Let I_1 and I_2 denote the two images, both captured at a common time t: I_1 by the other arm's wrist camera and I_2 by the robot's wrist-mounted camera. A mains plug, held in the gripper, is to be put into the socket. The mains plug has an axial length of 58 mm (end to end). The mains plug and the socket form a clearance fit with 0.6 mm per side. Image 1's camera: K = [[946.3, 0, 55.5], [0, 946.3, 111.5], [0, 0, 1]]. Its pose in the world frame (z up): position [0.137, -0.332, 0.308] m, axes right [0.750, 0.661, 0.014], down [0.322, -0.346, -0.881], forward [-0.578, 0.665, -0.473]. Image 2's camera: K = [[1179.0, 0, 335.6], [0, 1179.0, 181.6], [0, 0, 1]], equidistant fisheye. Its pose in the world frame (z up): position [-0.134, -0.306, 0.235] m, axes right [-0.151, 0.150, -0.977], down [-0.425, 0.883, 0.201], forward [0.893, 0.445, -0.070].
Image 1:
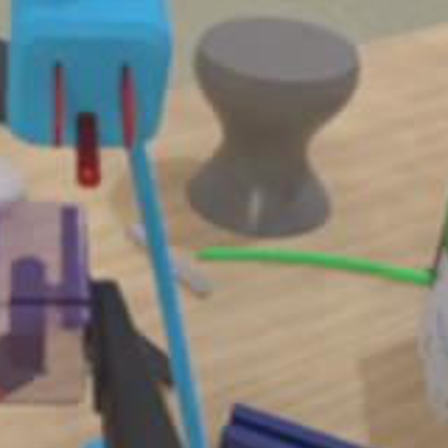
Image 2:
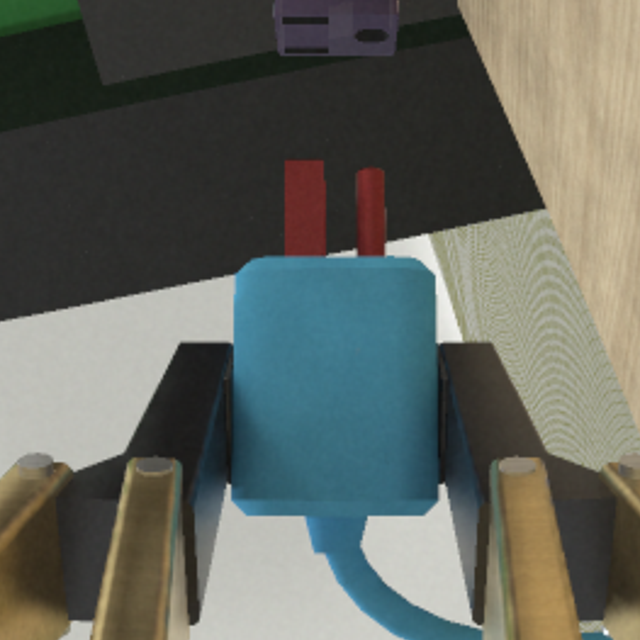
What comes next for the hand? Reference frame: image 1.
Move the mains plug 11.1 mm left. Then push it straight in.
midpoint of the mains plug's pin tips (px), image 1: [91, 158]
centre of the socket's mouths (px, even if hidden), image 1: [28, 244]
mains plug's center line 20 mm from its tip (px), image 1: [87, 88]
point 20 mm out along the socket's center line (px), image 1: [29, 159]
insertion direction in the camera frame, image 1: [0.01, 0.65, -0.76]
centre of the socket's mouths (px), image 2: [336, 35]
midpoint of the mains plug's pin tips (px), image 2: [336, 170]
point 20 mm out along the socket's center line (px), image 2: [336, 149]
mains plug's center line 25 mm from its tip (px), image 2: [336, 315]
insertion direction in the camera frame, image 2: [0.00, -0.96, 0.28]
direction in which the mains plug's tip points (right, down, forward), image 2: [0.00, -0.96, 0.28]
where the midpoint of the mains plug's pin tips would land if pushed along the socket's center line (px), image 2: [336, 60]
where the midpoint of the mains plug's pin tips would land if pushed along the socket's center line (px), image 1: [96, 244]
